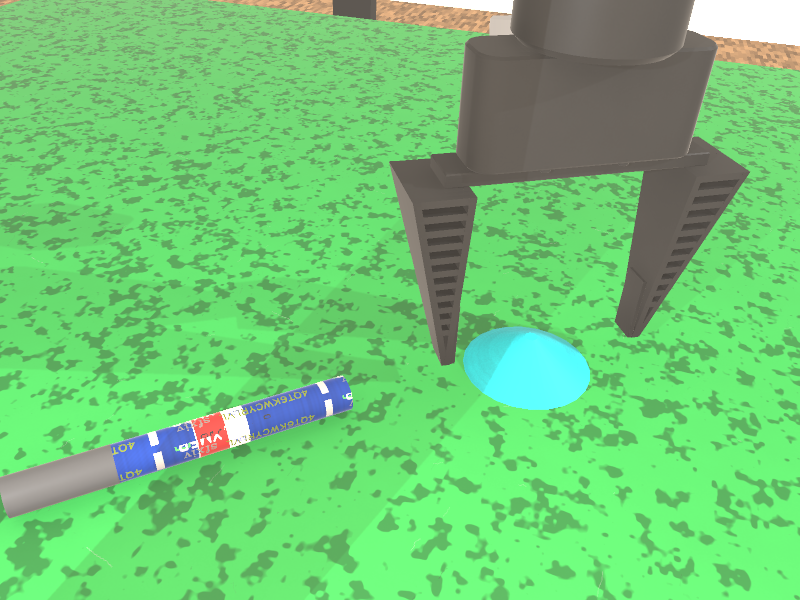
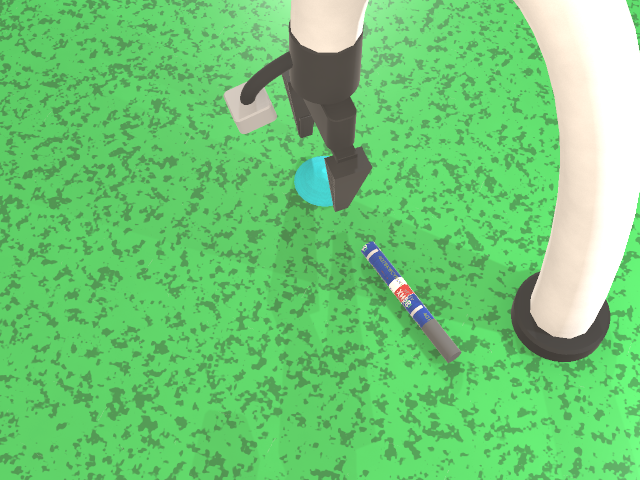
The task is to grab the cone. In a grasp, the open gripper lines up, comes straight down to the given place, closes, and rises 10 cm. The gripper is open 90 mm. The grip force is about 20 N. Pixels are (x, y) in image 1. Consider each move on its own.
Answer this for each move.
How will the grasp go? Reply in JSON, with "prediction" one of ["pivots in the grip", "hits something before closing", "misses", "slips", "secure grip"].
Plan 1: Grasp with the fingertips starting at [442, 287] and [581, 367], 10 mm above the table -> {"prediction": "slips"}
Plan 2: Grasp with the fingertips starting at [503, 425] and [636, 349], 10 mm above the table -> {"prediction": "misses"}
